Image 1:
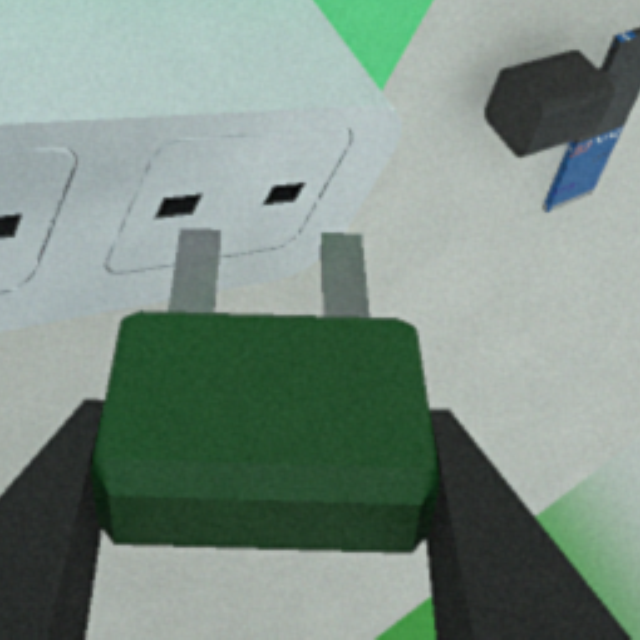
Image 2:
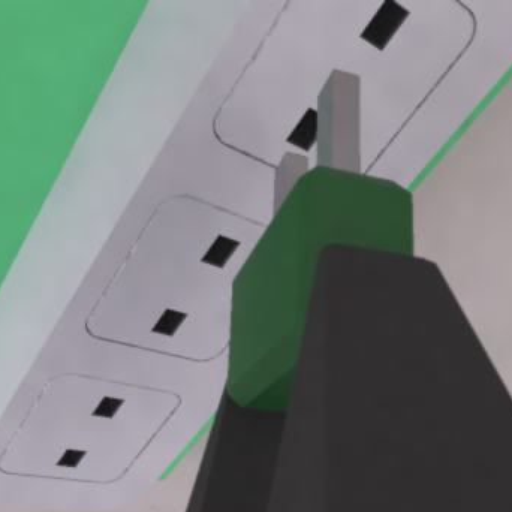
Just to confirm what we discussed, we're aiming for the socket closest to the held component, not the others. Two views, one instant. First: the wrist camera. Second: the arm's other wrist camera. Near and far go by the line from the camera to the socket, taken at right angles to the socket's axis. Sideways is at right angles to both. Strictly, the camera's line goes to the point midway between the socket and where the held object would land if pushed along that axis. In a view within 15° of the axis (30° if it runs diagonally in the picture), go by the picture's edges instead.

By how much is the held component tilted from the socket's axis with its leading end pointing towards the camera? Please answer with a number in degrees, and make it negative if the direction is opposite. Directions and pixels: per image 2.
+14
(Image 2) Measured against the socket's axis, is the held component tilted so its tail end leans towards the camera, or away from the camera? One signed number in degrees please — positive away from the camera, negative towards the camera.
+14
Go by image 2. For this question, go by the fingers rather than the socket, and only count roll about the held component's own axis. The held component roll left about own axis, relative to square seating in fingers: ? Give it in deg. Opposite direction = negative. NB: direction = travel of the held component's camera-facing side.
0
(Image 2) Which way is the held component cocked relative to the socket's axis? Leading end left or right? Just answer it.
Right
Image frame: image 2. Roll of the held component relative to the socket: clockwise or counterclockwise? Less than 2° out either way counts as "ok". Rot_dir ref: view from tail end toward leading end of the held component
Counterclockwise
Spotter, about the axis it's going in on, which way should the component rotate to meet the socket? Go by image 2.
Clockwise
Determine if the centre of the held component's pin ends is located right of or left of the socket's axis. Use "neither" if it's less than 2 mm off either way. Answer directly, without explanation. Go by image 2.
Left
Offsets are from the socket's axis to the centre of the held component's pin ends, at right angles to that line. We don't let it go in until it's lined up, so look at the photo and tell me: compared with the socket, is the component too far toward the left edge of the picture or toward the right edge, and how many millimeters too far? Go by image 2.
Toward the left edge, 8.1 mm
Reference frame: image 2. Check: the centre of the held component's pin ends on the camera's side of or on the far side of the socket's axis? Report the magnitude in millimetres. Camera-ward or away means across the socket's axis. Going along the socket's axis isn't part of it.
Camera's side, 6.6 mm
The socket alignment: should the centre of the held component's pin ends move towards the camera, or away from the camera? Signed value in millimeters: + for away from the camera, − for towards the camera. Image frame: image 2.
+6.6
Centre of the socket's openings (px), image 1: (233, 199)
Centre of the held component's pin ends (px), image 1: (270, 237)
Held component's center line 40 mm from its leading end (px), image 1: (264, 510)
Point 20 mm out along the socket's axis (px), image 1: (283, 297)
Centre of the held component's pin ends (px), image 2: (312, 126)
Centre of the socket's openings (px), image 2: (344, 79)
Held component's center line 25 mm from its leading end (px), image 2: (309, 275)
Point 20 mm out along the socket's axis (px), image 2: (383, 145)
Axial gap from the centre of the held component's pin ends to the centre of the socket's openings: 15.4 mm
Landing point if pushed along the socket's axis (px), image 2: (287, 75)
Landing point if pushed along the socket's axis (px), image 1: (231, 163)
